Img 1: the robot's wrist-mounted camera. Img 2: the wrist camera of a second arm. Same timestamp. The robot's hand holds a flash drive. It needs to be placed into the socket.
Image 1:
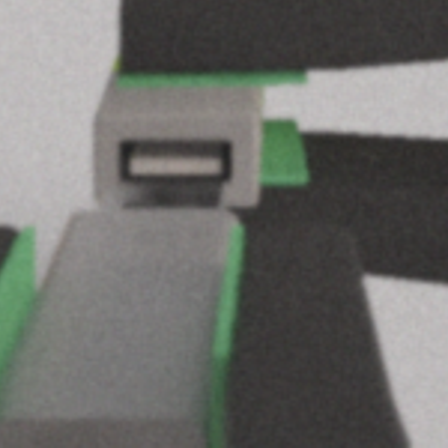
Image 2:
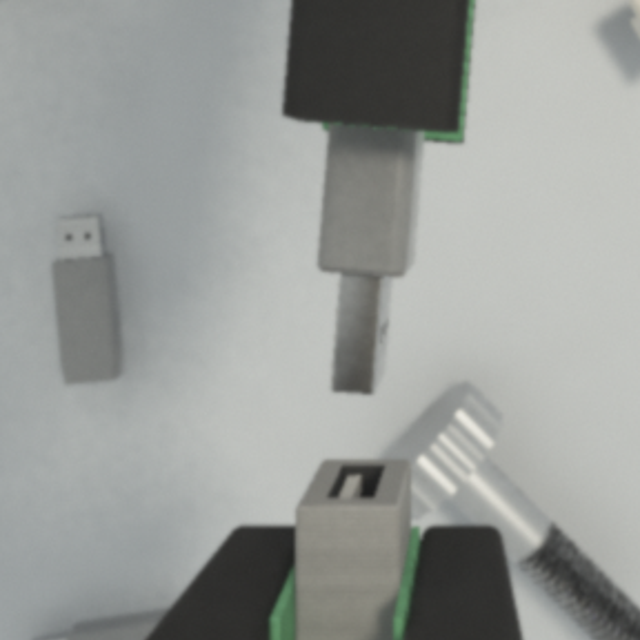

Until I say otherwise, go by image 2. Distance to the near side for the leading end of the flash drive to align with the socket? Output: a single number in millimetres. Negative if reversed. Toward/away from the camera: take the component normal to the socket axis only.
0
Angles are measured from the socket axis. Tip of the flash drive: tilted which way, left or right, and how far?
4° to the left
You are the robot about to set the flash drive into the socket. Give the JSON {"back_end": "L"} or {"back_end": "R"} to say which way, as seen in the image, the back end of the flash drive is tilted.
{"back_end": "R"}
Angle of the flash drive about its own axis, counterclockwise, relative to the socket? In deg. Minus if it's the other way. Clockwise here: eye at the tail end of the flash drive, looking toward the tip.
0
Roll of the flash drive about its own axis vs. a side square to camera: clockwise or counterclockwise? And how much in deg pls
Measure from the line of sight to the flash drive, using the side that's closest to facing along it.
6° clockwise
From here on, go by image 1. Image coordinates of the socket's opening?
(175, 161)
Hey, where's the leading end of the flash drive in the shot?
(165, 205)
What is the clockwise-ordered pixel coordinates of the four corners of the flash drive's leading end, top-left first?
(106, 182), (225, 182), (225, 228), (105, 227)
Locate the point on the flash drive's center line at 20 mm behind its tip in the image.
(142, 296)
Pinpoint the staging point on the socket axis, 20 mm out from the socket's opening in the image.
(156, 254)
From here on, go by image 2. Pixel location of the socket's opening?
(357, 480)
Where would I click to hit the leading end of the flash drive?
(358, 382)
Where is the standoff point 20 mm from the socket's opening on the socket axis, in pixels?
(359, 289)
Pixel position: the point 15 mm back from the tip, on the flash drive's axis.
(370, 240)
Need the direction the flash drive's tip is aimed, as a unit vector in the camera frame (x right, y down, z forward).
[-0.07, 0.99, -0.07]
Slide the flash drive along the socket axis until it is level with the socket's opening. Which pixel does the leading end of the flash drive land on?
(358, 480)
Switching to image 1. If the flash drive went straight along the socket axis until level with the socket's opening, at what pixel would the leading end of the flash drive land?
(174, 161)
